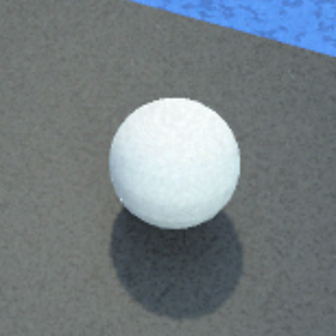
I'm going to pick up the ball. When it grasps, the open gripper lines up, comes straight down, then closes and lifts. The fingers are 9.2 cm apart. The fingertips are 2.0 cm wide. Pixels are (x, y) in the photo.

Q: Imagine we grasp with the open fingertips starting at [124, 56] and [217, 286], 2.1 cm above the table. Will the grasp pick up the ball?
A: Yes
